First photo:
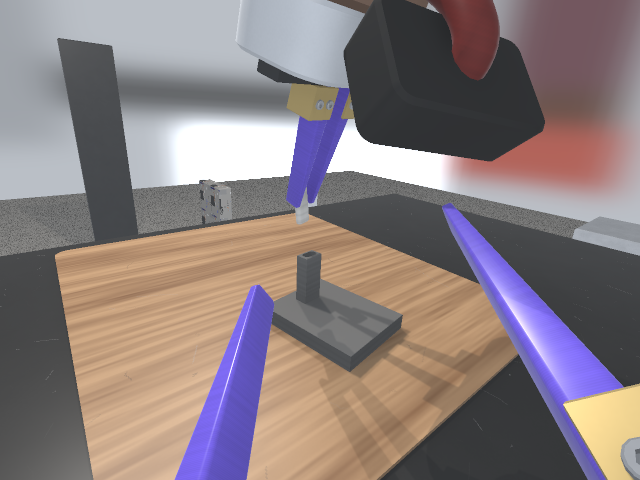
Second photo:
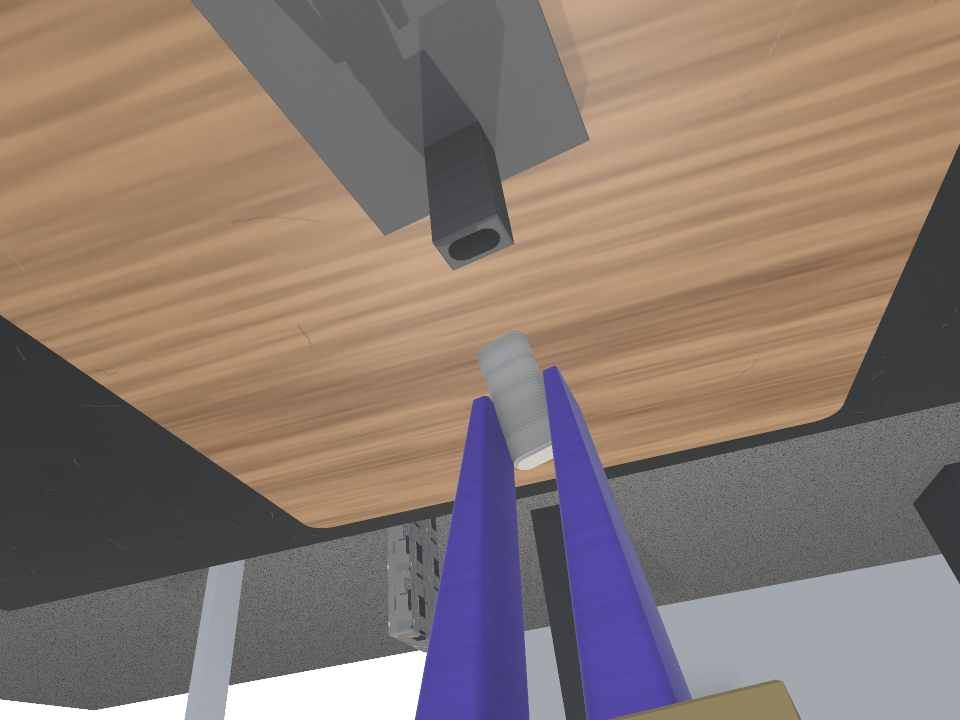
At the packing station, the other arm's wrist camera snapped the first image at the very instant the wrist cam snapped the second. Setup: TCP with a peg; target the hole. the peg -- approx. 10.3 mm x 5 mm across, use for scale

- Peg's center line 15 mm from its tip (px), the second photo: (523,404)
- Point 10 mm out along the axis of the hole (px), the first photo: (310,240)
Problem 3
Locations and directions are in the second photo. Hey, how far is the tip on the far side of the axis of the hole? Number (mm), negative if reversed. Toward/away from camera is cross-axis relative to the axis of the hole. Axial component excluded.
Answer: 7.4
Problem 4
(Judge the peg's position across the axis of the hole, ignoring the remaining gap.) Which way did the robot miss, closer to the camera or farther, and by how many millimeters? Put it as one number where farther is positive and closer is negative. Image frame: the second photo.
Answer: +7.4 mm
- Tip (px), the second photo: (500,344)
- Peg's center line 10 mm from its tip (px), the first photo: (301,208)
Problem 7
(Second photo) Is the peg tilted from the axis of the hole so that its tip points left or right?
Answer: Left
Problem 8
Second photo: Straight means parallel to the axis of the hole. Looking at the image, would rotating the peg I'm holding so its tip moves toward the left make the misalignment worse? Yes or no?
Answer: Yes
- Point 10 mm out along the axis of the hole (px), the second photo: (479,279)
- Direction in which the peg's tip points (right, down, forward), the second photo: [-0.25, -0.72, 0.64]
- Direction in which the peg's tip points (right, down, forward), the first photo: [0.05, 0.89, 0.45]
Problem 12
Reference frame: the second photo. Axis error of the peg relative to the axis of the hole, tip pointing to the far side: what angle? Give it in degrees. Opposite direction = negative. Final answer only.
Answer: 3
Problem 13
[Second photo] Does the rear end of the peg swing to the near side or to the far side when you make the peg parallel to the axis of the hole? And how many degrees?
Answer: 3° to the far side
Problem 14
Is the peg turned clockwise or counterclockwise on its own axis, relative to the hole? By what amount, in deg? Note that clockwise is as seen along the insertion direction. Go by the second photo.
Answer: 2° counterclockwise
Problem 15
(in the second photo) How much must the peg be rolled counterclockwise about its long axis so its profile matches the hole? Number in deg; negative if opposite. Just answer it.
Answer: -2
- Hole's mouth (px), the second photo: (474,244)
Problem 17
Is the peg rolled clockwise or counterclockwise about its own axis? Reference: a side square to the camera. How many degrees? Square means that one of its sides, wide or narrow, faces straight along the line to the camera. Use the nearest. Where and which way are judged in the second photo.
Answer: 12° counterclockwise
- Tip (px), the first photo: (302,221)
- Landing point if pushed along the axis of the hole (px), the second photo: (487,268)
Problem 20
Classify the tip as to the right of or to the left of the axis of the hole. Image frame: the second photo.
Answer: Right
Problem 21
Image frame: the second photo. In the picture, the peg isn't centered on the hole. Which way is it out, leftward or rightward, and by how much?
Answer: Rightward, 2.0 mm
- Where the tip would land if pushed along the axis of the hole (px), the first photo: (301,250)
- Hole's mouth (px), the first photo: (309,254)
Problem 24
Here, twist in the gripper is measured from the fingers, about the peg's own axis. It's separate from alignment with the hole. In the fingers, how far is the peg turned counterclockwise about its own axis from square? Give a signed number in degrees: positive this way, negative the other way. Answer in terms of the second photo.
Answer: 0
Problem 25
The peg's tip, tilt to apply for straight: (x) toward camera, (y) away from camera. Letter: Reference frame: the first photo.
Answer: x
